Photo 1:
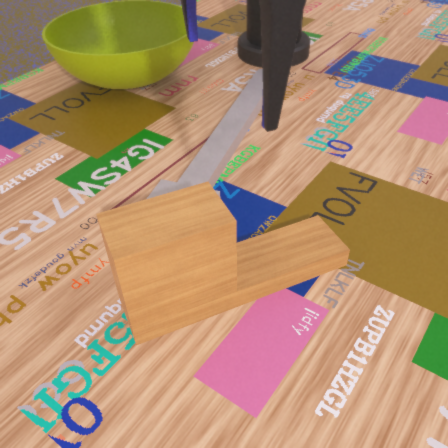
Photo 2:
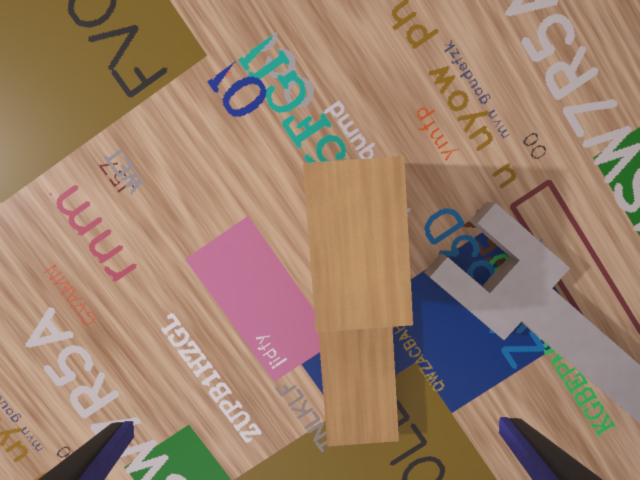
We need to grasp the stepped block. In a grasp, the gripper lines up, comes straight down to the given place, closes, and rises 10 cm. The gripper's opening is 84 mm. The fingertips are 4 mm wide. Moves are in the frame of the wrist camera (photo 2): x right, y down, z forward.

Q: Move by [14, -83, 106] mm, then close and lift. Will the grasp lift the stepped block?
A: No.

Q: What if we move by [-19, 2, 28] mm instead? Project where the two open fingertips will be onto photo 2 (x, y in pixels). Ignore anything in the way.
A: [105, 398] and [397, 395]

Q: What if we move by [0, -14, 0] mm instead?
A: [134, 366] and [498, 363]
